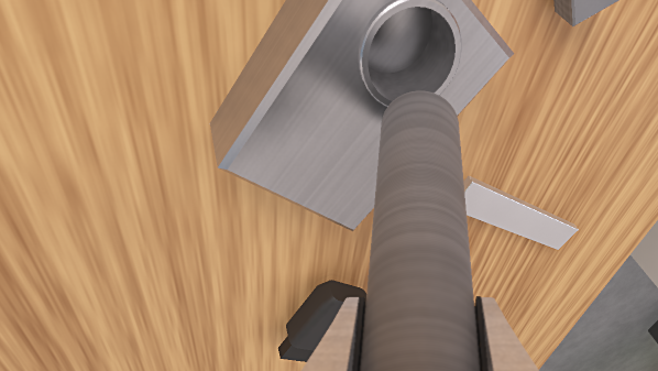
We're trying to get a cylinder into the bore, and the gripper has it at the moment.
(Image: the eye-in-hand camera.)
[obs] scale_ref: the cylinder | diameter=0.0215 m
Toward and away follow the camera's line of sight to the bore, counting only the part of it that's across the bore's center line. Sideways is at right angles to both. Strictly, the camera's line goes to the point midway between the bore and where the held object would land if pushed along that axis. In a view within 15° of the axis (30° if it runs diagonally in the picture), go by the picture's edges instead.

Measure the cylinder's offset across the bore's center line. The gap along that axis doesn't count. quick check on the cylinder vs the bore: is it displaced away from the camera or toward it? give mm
away from the camera, 11.4 mm

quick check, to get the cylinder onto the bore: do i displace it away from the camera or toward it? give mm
toward the camera, 11.4 mm

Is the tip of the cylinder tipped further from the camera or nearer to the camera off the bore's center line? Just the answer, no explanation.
further
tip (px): (420, 128)
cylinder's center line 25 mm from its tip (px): (420, 187)
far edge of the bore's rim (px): (433, 93)
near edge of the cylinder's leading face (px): (400, 95)
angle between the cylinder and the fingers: 0 degrees
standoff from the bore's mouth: 9.8 mm
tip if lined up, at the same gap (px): (425, 77)
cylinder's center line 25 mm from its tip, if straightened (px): (453, 184)
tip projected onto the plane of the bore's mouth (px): (408, 110)
